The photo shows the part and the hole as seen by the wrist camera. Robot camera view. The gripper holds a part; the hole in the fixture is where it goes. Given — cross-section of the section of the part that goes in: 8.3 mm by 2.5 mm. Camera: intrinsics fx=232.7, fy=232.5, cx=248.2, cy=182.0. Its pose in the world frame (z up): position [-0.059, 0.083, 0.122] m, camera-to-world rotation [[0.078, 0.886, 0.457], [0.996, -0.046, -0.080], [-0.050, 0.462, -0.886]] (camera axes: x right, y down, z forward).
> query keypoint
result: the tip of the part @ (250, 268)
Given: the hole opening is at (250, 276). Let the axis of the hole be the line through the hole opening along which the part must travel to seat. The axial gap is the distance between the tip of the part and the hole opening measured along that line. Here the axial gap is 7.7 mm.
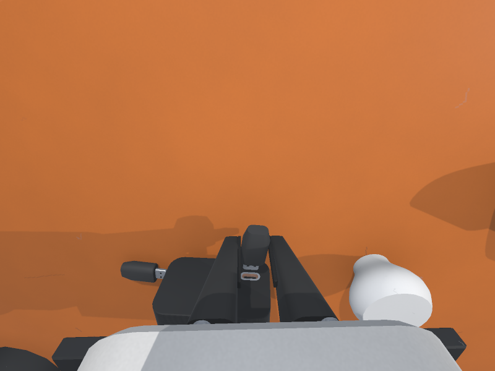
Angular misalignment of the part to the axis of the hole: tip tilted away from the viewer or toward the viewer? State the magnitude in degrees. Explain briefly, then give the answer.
Tip at (250, 268)
20 mm back along its center line: (255, 242)
If it were straight, that would be at (251, 239)
The difference has a component of 2.4 px toward the viewer
At about 1.38 px/mm, that's 2.4 / 1.38 = 1.7 mm
Its tail end leans asin(1.7 / 20) = 5° that way, so its tip points away from the viewer
=> Away, 5°
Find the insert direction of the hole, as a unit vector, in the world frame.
[1.00, -0.09, 0.00]
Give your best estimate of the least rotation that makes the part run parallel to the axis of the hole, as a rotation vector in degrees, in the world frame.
[0, -5, 7]
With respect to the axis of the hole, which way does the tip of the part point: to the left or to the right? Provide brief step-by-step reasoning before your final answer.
Tip at (250, 268)
20 mm back along its center line: (255, 242)
If it were straight, that would be at (251, 239)
The difference has a component of 4.6 px to the right
At about 2.02 px/mm, that's 4.6 / 2.02 = 2.3 mm
Its tail end leans asin(2.3 / 20) = 7° that way, so its tip points to the left
=> Left
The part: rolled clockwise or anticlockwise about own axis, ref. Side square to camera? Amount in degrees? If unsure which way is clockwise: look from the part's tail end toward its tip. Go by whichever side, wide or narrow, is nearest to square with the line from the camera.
Anticlockwise, 11°
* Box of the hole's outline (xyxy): [242, 273, 258, 278]
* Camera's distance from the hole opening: 14.0 cm
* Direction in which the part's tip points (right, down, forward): [-0.12, 0.83, 0.54]
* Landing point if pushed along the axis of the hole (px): (250, 277)
